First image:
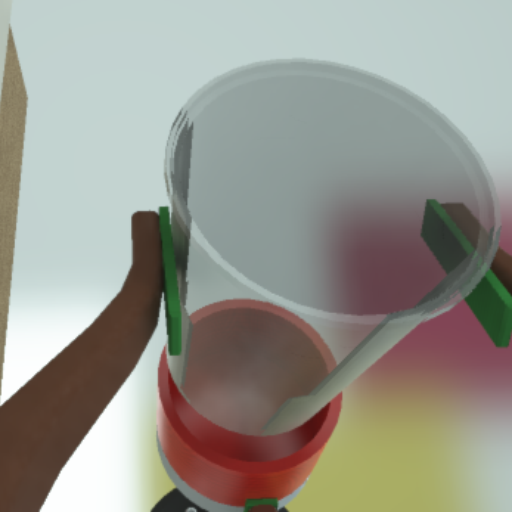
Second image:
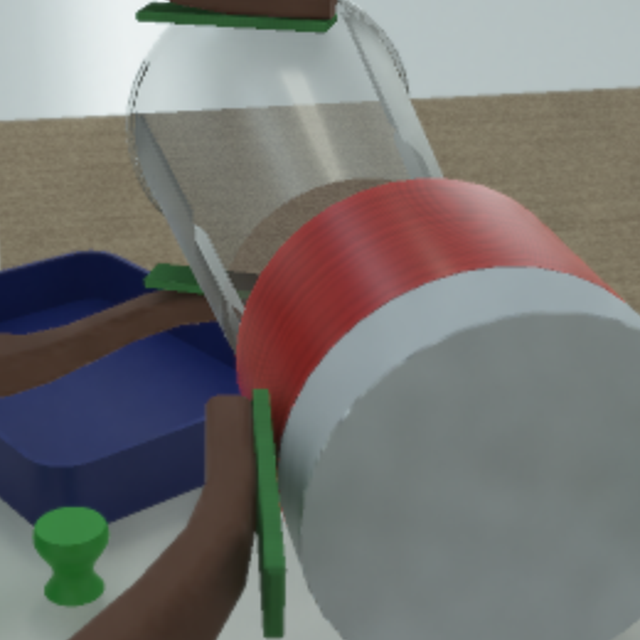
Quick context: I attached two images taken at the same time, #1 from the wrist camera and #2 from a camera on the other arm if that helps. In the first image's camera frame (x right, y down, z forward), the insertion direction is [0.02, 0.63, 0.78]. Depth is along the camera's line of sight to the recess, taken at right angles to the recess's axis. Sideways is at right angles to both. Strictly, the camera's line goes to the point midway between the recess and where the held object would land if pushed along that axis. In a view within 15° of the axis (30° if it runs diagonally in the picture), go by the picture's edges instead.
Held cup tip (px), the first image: (249, 352)
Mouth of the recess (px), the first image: (249, 379)
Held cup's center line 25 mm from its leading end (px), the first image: (273, 299)
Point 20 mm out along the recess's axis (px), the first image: (257, 345)
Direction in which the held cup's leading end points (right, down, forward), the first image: [-0.08, 0.63, 0.77]
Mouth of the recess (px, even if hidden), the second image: (409, 344)
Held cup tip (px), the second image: (351, 296)
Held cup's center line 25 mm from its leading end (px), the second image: (315, 221)
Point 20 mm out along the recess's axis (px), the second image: (370, 283)
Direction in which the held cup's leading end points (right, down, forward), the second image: [0.14, 0.51, -0.85]
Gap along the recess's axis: 21 mm
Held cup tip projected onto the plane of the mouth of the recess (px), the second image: (389, 362)
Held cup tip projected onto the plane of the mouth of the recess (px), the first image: (240, 389)
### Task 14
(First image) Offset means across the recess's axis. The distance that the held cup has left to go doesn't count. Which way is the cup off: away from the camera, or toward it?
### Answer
toward
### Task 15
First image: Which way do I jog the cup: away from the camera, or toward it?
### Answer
away
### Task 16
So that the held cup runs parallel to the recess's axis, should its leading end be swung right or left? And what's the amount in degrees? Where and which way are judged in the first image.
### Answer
5.4 deg right
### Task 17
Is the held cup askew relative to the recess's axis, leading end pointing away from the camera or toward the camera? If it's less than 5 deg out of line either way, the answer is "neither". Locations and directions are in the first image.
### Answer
neither
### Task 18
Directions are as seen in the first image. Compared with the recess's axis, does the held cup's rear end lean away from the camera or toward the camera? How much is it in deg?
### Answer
2.1 deg away
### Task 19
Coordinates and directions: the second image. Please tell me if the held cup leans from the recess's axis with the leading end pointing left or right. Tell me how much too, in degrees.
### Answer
3.1 deg left
